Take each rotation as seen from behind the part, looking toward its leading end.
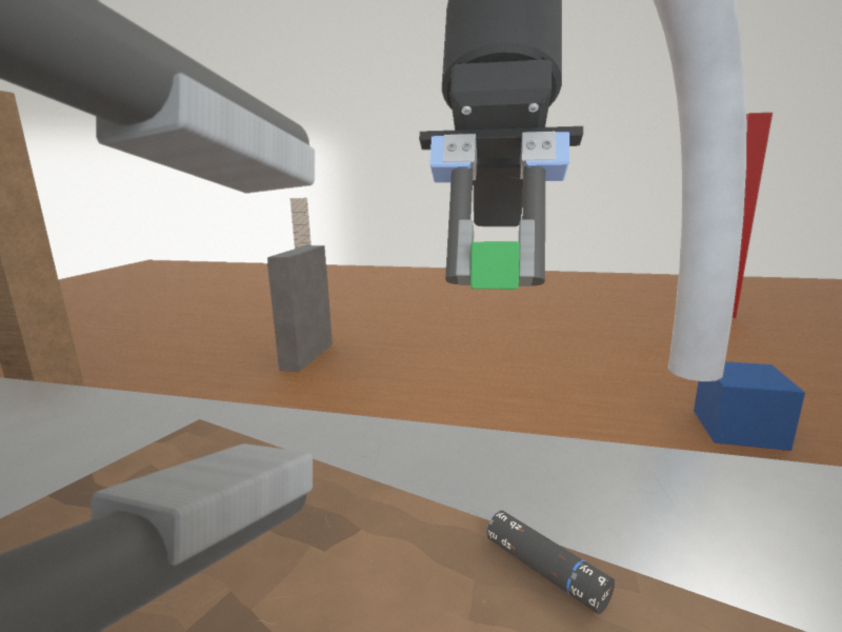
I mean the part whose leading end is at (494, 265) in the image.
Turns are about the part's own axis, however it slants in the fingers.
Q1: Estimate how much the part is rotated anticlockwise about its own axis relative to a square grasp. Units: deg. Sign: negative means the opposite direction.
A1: -1
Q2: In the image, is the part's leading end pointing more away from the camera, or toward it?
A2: Toward
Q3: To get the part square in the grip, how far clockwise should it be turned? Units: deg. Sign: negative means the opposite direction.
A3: -1
